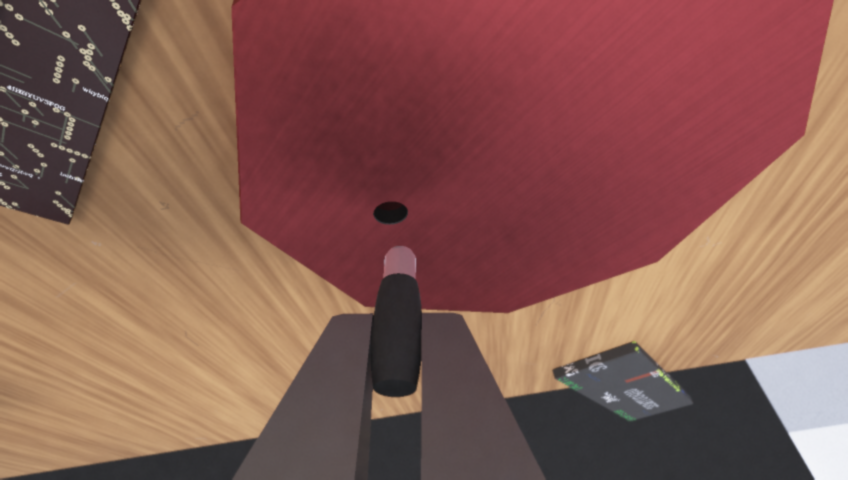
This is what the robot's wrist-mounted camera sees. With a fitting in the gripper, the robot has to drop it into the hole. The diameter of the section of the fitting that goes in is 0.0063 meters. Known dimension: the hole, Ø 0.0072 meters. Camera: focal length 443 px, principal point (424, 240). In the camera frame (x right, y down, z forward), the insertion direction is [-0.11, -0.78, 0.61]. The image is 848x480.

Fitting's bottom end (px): (400, 253)
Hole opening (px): (390, 213)
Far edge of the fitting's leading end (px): (401, 261)
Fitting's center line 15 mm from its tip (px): (397, 316)
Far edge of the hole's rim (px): (391, 223)
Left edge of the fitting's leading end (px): (388, 253)
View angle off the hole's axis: 48°
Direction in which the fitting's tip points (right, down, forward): [0.00, -0.75, 0.66]
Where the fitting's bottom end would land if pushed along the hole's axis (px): (396, 215)
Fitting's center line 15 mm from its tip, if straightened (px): (407, 318)
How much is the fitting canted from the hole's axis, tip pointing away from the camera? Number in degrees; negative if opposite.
4
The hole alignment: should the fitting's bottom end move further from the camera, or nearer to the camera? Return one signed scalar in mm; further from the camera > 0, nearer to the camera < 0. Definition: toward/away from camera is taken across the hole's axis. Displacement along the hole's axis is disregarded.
-0.9
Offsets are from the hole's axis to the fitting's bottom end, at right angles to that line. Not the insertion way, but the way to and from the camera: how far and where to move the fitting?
0.9 mm closer to the camera
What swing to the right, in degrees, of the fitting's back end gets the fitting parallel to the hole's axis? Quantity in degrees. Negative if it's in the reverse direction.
6
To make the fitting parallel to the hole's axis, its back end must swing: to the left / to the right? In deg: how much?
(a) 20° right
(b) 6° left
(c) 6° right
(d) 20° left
c
